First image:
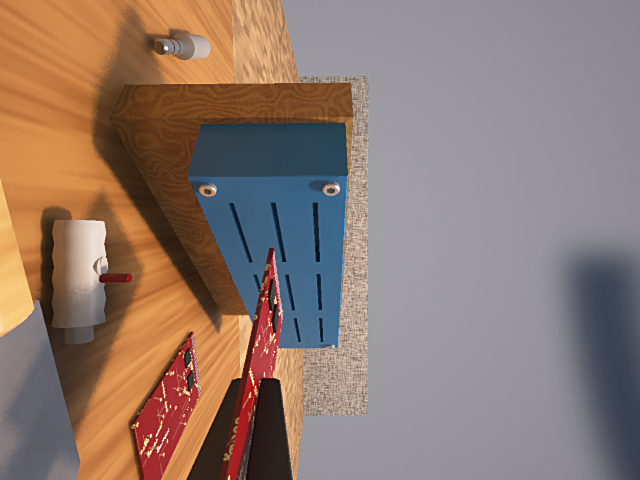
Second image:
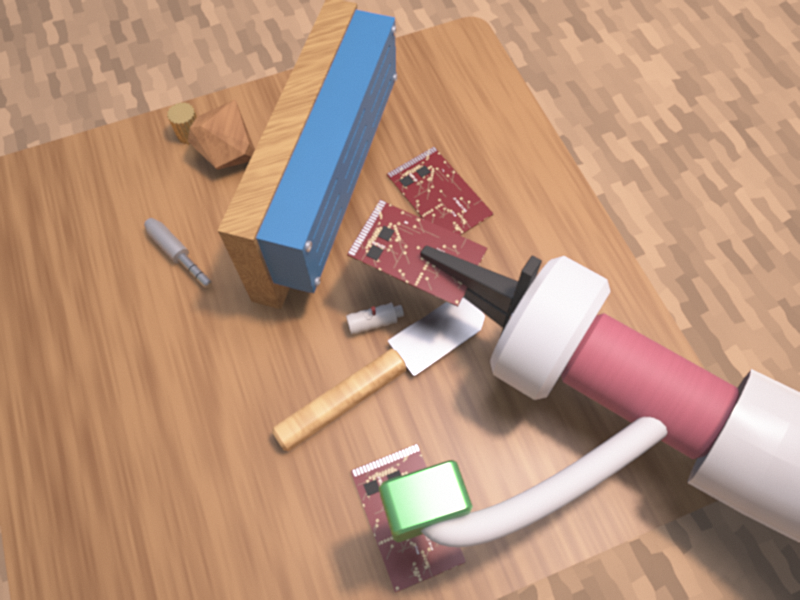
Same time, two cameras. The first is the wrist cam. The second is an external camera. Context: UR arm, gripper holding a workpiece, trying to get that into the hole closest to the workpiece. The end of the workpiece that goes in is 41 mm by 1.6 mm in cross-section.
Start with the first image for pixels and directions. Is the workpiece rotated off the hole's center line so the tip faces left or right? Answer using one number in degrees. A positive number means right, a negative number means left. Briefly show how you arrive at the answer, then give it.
Tip at (276, 284)
50 mm back along its center line: (251, 426)
If it were straight, that would be at (265, 434)
The difference has a component of 14.4 px left
At about 3.46 px/mm, that's 14.4 / 3.46 = 4.2 mm
Its tail end leans asin(4.2 / 50) = 5° that way, so its tip points right
Final answer: 5
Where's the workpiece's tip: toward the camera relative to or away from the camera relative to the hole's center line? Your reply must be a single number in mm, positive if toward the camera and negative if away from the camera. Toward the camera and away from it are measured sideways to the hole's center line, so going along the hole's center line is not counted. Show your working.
The first image: tip at (276, 284), hole at (279, 235)
The second image: tip at (363, 227), hole at (328, 222)
Let g be the gap along the axis, d the offset away from the first image's camera, and s the offset to the right in the first image
s ≈ 0.6 mm
In the first image it looks 18.4 mm out along the axis: 0.83 g + 0.56 d = 18.4
In the second image it looks -2.2 mm across the axis (down is positive): -0.79 d - 0.62 s = -2.2
Solving: g = 20.6 mm, d = 2.3 mm
Final answer: -2.3
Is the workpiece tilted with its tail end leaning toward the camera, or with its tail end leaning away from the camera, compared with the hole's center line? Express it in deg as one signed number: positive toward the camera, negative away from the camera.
10
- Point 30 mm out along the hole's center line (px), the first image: (273, 305)
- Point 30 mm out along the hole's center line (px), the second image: (378, 234)
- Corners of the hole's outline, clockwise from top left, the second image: (339, 192), (339, 194), (316, 253), (316, 251)
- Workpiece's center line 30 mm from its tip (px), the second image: (410, 248)
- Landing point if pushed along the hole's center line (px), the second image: (329, 218)
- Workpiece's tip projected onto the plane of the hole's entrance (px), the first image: (280, 238)
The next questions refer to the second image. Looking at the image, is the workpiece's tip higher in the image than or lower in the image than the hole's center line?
Higher
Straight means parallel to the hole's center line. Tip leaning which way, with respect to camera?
Away from the camera.
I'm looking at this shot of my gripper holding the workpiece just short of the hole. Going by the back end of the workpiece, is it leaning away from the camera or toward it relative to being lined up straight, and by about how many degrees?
Toward the camera, 2°
